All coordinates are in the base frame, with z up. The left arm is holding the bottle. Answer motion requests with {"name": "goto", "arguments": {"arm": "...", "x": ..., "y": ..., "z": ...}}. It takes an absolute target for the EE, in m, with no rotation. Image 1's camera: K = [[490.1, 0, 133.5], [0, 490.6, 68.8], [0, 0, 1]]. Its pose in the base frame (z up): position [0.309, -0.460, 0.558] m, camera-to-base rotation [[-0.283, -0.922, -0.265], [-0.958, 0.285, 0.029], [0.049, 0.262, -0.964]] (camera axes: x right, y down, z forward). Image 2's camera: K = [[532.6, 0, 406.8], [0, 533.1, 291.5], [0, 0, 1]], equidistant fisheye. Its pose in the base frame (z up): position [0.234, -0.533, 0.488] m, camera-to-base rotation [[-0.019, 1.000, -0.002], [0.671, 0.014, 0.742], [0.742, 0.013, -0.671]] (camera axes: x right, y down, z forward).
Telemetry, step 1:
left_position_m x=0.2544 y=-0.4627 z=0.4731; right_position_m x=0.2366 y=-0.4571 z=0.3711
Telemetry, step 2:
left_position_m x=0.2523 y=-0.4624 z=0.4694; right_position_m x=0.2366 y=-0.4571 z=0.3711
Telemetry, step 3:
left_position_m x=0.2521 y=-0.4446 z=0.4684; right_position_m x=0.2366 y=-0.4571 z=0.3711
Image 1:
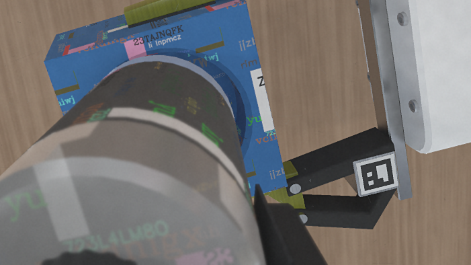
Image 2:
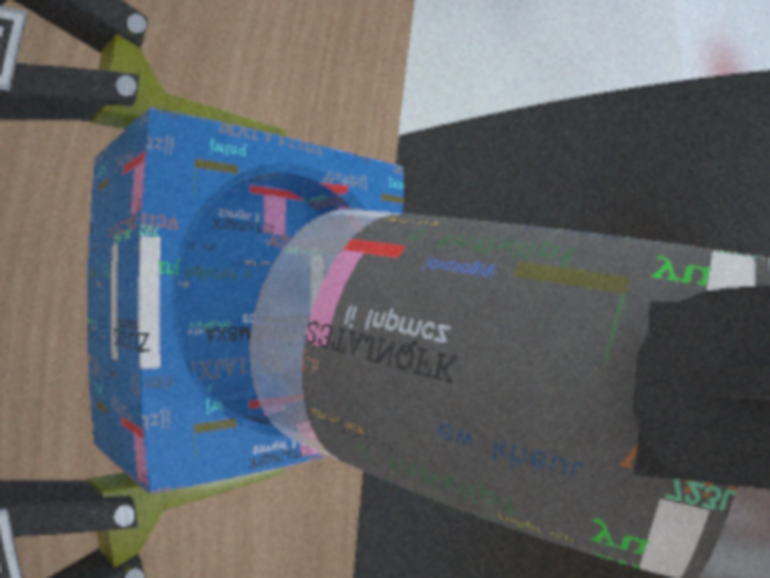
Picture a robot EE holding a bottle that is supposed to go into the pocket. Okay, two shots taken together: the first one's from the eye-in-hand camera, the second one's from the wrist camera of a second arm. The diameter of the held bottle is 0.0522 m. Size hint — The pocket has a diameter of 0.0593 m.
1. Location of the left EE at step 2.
x=0.2523 y=-0.4624 z=0.4694

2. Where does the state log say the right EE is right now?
x=0.2366 y=-0.4571 z=0.3711

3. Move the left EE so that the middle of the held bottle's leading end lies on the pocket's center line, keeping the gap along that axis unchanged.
{"name": "goto", "arguments": {"arm": "left", "x": 0.2458, "y": -0.4477, "z": 0.4682}}
